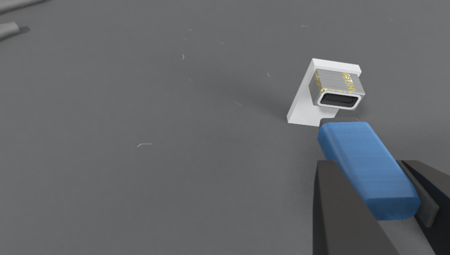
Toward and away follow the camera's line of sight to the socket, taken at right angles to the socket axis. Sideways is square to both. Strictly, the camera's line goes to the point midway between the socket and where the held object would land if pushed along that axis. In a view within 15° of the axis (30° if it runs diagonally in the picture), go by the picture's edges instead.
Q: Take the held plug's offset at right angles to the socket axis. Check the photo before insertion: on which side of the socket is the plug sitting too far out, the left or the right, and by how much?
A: The left, 3.5 mm
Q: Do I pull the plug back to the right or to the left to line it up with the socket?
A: right
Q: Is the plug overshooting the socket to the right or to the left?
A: left
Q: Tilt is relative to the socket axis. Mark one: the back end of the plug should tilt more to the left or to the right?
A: left
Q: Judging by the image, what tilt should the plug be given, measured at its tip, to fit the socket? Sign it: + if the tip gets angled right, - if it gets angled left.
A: 8°
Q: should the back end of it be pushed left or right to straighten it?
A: left
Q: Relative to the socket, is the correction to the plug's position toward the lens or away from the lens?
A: Toward the lens
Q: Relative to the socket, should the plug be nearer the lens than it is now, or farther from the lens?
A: Nearer
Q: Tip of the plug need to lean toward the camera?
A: Yes
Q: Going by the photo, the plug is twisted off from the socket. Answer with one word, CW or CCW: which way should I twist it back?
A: CW
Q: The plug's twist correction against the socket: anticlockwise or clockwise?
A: The twist correction is clockwise.
